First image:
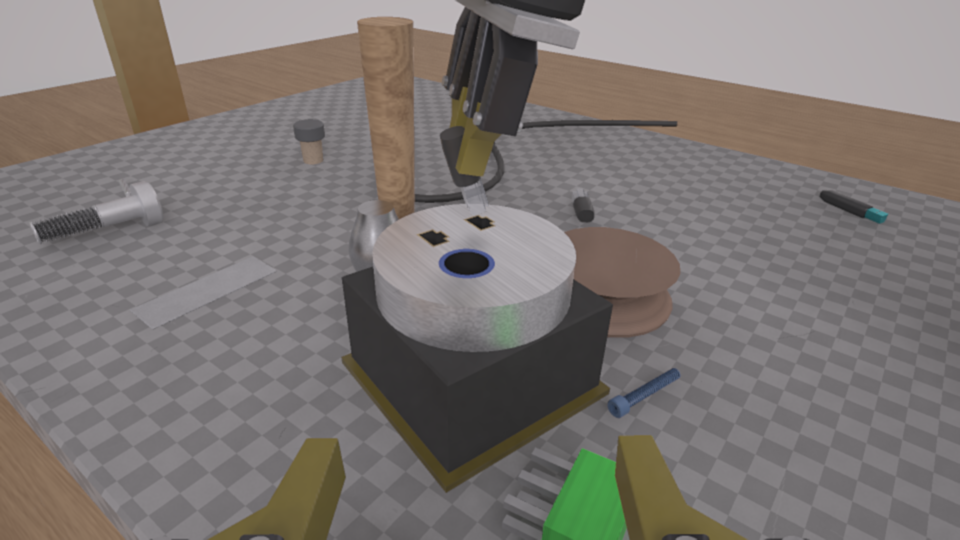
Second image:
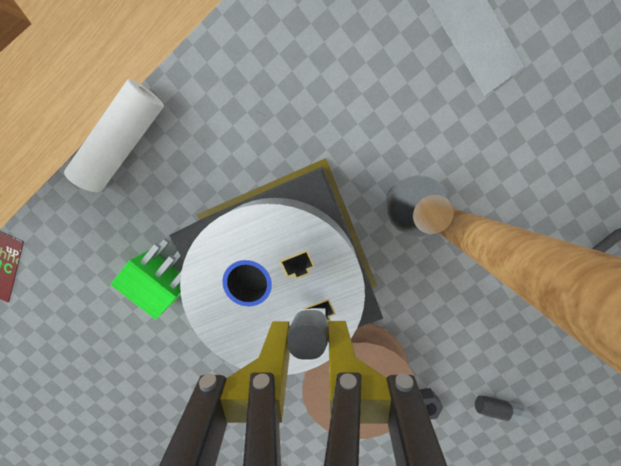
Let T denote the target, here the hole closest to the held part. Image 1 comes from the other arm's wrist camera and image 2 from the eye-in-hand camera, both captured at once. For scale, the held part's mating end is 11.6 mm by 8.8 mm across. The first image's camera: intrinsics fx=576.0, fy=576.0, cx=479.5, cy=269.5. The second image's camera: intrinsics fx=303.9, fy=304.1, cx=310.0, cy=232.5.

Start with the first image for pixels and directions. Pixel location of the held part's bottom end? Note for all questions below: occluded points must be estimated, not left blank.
(476,208)
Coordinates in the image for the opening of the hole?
(479,222)
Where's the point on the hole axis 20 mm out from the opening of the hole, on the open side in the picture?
(480,182)
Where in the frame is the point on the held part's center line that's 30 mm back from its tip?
(457,148)
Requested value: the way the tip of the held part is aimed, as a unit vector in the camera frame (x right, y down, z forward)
[0.26, 0.77, 0.58]
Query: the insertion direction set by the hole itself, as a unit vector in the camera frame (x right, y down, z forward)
[-0.02, 0.84, 0.53]
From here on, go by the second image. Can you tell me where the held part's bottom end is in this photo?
(312,316)
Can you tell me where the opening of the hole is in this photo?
(318,311)
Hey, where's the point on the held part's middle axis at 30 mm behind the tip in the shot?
(308,336)
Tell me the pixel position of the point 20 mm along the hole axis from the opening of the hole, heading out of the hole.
(318,335)
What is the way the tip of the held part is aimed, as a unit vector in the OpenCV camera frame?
[0.05, 0.05, 1.00]
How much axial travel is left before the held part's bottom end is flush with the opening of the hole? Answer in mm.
9 mm
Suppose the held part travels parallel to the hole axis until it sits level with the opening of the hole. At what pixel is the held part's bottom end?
(312,306)
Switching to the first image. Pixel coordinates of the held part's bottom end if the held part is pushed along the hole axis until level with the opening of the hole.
(475,226)
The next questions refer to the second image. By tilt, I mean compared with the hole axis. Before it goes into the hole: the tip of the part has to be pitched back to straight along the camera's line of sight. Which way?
Toward the lens
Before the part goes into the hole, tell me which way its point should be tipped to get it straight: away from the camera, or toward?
Toward
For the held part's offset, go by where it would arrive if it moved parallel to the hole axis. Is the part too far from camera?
No
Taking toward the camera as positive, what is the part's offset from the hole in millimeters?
2 mm
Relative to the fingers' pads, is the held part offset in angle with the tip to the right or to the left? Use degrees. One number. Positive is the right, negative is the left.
0
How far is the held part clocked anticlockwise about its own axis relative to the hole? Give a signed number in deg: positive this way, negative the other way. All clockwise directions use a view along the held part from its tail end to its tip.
-21
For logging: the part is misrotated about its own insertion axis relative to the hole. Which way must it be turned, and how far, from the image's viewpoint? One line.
counterclockwise 21 degrees
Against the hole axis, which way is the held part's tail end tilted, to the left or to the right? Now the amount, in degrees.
left, 1°
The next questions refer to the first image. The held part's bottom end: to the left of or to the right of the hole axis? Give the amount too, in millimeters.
left, 2 mm
